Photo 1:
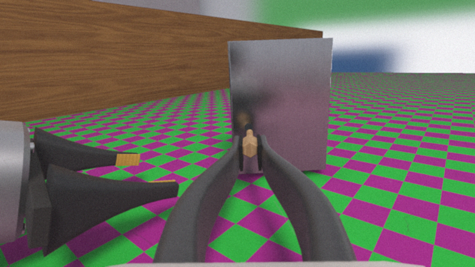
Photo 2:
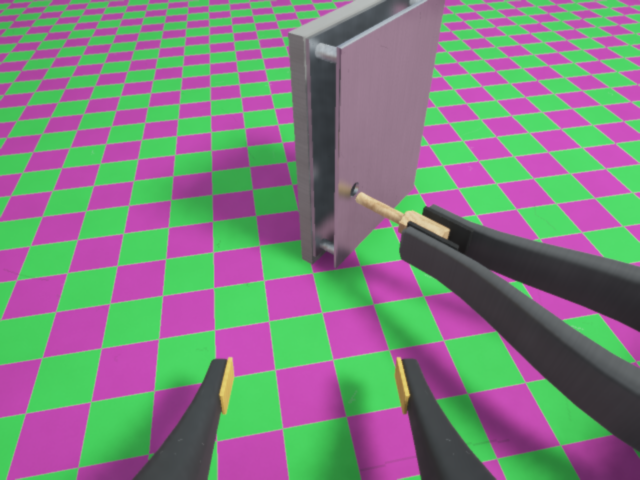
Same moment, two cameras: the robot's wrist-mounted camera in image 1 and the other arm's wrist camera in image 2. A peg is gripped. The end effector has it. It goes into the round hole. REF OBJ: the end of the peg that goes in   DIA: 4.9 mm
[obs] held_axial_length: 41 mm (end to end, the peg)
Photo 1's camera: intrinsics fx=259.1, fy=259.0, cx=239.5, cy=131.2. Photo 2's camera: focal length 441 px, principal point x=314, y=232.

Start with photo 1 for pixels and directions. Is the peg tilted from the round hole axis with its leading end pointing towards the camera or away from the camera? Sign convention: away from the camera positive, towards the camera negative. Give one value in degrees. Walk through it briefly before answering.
If it were straight, the peg would be seen about 17° from end-on
It's seen about 16° from end-on
Its tail end leans 17 - 16 = 1° towards the camera, so its leading end points away from the camera
Final answer: 1
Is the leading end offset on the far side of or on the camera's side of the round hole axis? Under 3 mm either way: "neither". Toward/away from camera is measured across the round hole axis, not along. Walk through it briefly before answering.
Photo 1: leading end at x=249, y=132, round hole at x=248, y=127
Photo 2: leading end at x=358, y=197, round hole at x=354, y=189
Let g be the gap along the axis, d the offset away from photo 1's camera, and s the offset to the right in photo 1
s ≈ -0.5 mm
In photo 1 it looks 4.1 mm out along the axis: 0.27 g + 0.96 d = 4.1
In photo 2 it looks 2.9 mm out along the axis: 0.91 g + 0.36 d + 0.22 s = 2.9
Solving: g = 1.8 mm, d = 3.8 mm
Final answer: far side
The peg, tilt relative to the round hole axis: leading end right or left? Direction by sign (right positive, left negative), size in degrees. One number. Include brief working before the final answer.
Leading end at x=249, y=132
30 mm back along its center line: x=250, y=144
If it were straight, that would be at x=253, y=144
The difference has a component of 3.3 px left
At about 1.49 px/mm, that's 3.3 / 1.49 = 2.2 mm
Its tail end leans asin(2.2 / 30) = 4° that way, so its leading end points right
Final answer: 4
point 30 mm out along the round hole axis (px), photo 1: x=252, y=138
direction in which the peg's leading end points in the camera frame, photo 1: [0.03, -0.27, 0.96]
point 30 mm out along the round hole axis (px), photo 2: x=417, y=217
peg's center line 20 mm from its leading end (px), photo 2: x=396, y=217
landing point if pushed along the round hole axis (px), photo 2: x=355, y=195
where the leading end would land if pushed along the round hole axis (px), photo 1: x=249, y=131
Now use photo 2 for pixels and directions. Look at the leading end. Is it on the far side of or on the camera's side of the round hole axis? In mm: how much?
far side, 3.0 mm
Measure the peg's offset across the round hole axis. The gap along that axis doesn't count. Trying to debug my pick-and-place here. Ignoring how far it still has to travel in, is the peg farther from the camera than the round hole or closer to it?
Farther
